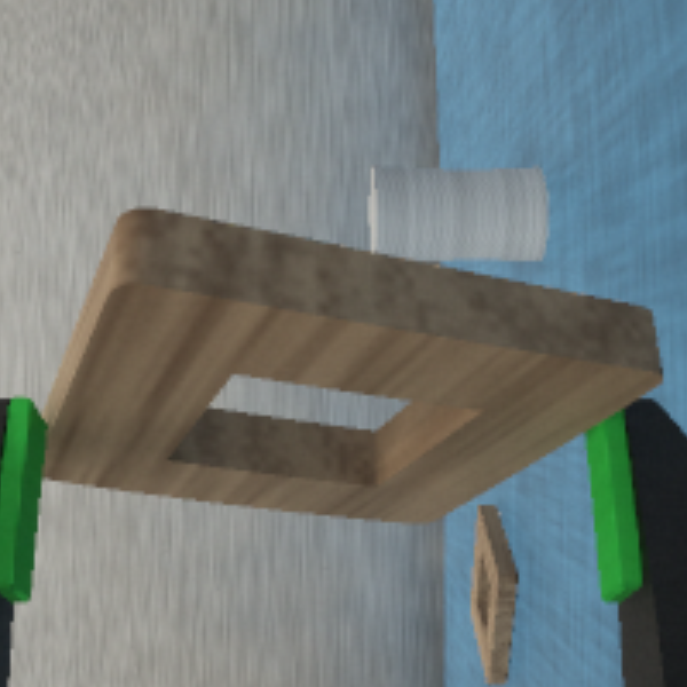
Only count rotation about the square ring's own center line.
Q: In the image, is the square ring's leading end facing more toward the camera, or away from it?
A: away

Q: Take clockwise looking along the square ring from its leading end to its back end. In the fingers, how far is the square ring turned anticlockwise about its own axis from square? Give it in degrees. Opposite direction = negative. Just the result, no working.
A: 21.1

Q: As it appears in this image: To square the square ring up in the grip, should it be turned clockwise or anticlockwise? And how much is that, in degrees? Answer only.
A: 21.1° anticlockwise

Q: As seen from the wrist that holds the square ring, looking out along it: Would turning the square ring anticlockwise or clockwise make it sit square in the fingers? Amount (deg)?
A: 21.1° anticlockwise

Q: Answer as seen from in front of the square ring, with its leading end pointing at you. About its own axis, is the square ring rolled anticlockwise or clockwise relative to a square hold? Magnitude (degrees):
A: 21.1° anticlockwise
